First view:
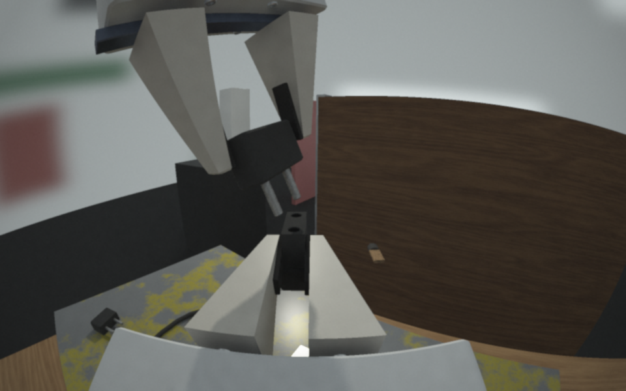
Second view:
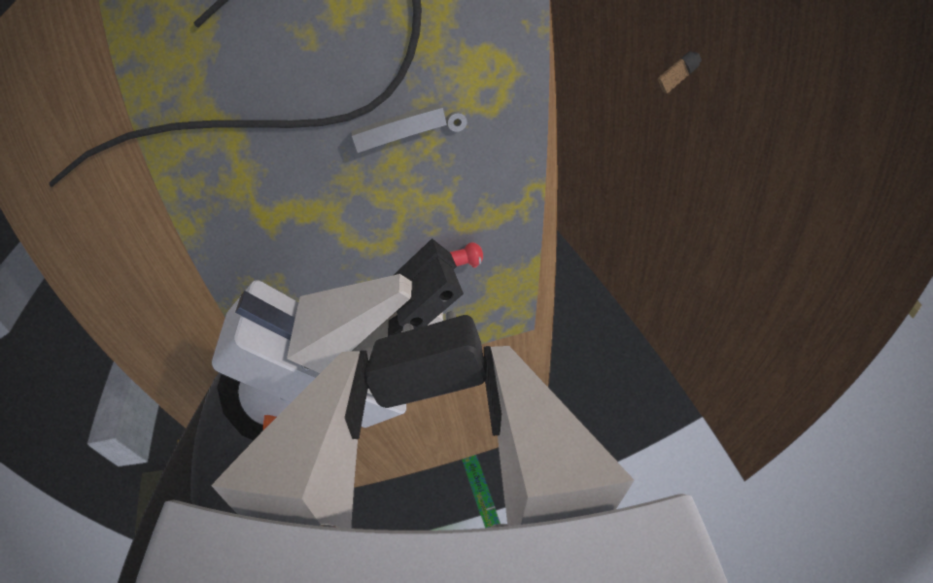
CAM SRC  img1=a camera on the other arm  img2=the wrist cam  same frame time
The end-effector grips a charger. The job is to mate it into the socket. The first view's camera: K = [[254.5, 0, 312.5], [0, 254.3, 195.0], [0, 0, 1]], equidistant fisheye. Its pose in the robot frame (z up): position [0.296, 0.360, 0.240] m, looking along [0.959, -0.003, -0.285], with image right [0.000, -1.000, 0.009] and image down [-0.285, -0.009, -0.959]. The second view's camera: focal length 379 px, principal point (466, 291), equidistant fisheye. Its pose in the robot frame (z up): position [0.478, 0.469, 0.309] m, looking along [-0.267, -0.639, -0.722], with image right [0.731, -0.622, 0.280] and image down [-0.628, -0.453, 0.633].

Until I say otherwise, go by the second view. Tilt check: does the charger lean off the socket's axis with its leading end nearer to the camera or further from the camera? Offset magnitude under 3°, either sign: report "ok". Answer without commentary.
further
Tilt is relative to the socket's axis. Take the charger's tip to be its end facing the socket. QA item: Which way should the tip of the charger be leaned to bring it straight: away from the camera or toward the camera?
The tip should be leaned 19° toward the camera.
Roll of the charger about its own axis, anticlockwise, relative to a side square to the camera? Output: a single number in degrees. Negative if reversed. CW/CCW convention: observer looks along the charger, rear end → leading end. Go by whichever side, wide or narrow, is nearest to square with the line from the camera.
24
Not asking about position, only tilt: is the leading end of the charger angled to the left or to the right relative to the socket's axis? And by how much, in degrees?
right, 10°
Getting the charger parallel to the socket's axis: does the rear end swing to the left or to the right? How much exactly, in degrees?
right, 10°
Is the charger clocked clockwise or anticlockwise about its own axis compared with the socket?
clockwise
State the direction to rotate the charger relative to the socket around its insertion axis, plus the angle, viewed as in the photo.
counterclockwise, 26°
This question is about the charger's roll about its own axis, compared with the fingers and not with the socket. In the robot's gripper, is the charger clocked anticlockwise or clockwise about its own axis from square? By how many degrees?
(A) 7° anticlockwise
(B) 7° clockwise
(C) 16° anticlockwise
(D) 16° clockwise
C
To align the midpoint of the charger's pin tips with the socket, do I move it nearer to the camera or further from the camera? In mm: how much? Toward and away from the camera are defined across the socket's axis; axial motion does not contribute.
further, 2.1 mm
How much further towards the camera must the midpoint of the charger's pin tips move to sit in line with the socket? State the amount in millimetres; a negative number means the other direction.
-2.1
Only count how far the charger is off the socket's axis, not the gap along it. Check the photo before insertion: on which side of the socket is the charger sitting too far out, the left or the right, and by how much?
The left, 2.1 mm
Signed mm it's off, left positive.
2.1 mm
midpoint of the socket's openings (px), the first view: (295, 221)
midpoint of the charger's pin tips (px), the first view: (288, 206)
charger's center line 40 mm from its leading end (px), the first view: (257, 132)
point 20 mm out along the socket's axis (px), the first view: (294, 184)
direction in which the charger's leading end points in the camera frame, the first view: [0.36, 0.90, 0.25]
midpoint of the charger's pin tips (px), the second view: (429, 321)
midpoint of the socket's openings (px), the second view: (431, 309)
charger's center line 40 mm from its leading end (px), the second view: (424, 379)
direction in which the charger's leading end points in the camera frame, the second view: [-0.04, -0.41, 0.91]
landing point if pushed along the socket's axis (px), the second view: (425, 307)
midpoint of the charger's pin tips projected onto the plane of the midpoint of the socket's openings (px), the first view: (289, 222)
